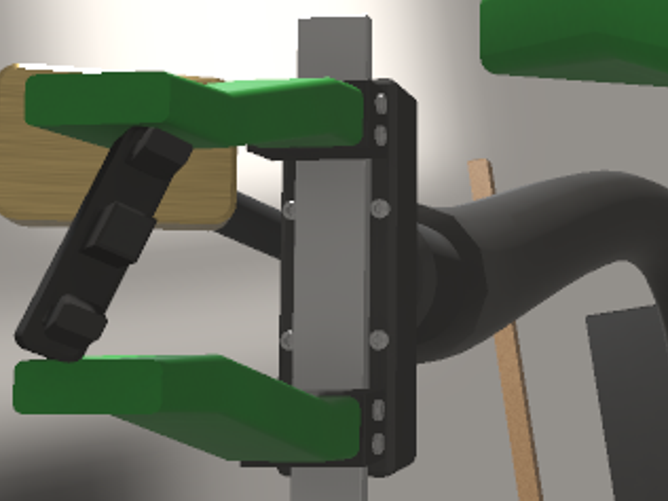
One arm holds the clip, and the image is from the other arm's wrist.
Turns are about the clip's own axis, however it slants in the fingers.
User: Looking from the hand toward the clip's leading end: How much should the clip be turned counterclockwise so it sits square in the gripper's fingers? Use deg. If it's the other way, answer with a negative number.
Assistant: -23
